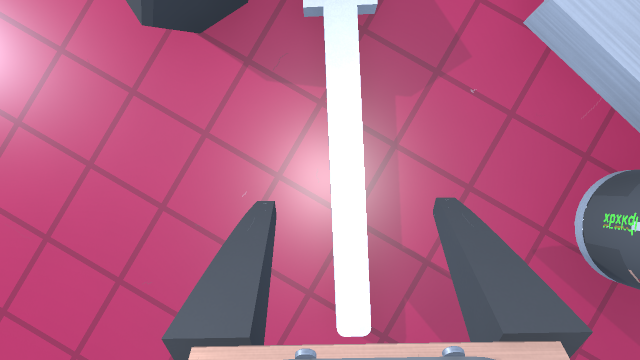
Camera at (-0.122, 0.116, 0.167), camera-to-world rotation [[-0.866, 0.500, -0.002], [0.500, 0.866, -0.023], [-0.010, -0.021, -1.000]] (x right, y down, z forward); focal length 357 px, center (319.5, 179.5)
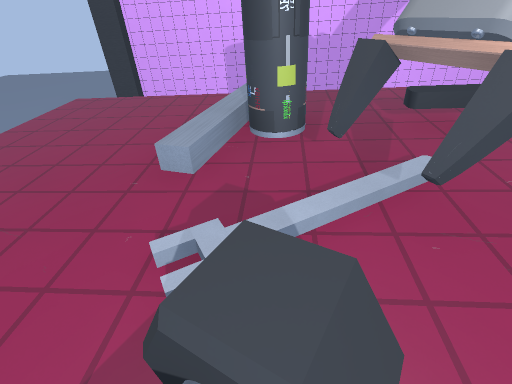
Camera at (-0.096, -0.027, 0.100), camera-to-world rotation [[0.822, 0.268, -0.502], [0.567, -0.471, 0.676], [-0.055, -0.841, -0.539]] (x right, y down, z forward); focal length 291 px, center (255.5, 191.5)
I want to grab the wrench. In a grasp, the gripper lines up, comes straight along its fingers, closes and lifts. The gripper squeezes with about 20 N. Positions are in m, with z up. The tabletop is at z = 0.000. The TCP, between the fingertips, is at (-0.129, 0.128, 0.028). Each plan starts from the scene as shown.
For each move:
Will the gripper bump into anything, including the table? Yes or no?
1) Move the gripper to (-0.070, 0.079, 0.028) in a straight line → No
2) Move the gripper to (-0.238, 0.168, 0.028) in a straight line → Yes
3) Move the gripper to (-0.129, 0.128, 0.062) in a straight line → No
